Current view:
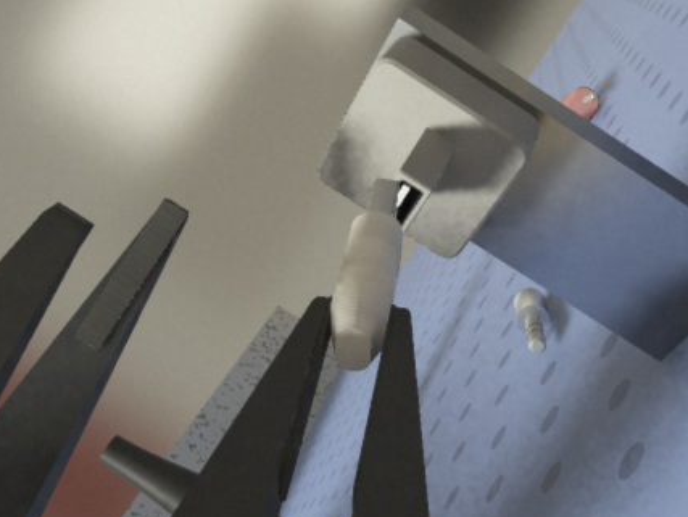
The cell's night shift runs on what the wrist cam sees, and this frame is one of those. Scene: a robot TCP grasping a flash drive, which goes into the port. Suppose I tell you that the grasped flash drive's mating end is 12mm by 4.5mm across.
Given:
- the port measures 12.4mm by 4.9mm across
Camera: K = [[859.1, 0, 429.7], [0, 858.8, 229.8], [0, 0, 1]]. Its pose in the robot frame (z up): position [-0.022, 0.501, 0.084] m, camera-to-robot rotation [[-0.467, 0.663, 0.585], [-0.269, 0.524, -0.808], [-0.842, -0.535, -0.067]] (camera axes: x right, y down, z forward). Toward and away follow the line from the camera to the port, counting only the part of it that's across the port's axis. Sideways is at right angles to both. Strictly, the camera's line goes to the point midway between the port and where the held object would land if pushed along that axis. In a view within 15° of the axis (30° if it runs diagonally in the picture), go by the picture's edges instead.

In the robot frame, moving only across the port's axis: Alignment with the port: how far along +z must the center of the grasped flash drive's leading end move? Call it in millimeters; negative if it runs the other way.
-3
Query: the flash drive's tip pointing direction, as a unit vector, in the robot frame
[0.01, -0.98, 0.20]
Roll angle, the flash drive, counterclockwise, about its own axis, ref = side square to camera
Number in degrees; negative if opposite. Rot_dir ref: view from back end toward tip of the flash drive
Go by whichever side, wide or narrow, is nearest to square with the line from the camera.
+7
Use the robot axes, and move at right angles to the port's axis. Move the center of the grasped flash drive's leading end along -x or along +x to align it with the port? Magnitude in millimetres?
+x, 8 mm
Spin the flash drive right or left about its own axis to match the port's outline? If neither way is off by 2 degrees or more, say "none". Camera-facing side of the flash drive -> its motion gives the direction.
right
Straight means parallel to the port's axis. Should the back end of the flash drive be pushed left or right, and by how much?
Left, 11°
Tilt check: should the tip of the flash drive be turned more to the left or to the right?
right
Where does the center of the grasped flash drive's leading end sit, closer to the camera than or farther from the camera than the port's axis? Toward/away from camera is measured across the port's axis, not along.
closer
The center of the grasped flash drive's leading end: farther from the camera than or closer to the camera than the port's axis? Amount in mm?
closer, 8 mm
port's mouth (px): [398, 207]
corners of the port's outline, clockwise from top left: [402, 179], [422, 193], [395, 233], [375, 221]
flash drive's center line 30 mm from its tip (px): [361, 313]
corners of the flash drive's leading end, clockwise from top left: [375, 176], [399, 179], [395, 230], [372, 227]
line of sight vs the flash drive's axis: 37 degrees
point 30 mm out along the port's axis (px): [348, 292]
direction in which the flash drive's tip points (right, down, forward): [0.09, -0.61, 0.79]
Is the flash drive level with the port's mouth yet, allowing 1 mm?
no
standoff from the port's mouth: 12 mm
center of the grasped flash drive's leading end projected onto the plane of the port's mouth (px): [404, 173]
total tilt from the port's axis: 11 degrees
